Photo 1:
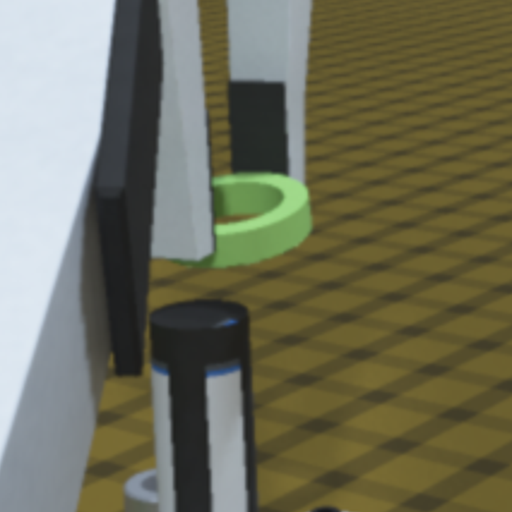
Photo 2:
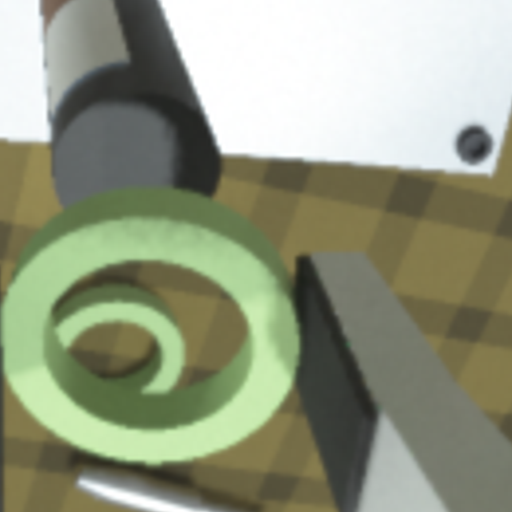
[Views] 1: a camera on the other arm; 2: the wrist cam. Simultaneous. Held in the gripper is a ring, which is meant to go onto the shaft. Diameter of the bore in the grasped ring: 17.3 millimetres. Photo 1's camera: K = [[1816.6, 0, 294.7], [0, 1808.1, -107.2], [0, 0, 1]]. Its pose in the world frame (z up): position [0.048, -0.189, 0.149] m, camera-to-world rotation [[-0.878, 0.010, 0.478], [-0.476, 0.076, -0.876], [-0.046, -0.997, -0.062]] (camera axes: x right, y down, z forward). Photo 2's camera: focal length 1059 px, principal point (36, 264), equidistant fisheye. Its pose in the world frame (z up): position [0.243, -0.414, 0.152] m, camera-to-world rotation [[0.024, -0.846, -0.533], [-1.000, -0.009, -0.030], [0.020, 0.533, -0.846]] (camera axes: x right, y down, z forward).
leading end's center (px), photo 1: (233, 235)
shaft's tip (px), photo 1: (198, 313)
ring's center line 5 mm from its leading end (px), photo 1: (229, 205)
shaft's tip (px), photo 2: (137, 170)
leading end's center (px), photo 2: (151, 312)
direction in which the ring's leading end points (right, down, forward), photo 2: [0.14, -0.53, 0.84]
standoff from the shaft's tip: 13.0 mm
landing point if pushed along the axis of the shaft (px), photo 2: (136, 234)
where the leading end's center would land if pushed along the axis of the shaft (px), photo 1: (237, 317)

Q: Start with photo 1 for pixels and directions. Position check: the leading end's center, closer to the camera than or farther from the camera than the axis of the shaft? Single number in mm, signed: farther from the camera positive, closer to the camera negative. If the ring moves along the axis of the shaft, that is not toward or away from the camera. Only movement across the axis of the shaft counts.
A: -3.3

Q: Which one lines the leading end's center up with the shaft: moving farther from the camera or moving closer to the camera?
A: farther

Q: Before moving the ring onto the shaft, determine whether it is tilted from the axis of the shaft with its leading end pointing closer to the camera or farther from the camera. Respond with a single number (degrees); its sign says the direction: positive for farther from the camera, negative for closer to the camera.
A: +8

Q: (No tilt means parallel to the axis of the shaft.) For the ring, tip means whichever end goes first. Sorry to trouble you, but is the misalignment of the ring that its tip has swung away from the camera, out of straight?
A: Yes
